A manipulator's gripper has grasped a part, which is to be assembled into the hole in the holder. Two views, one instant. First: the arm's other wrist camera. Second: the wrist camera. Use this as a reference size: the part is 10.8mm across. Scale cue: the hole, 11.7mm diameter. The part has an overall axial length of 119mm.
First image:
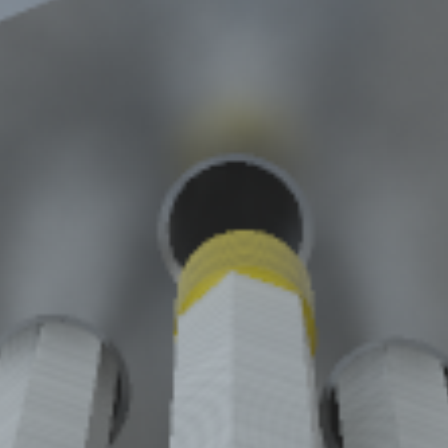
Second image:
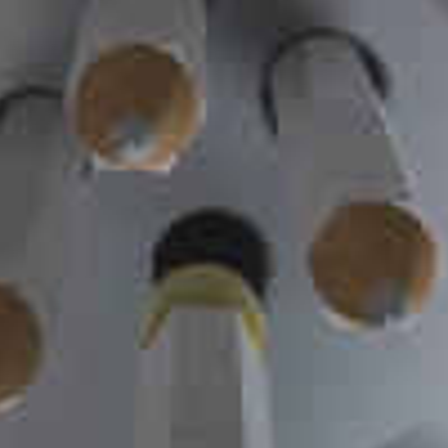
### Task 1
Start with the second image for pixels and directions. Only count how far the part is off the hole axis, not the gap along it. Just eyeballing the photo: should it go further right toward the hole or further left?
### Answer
It should go further right.
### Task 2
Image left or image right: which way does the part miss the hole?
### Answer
Image left
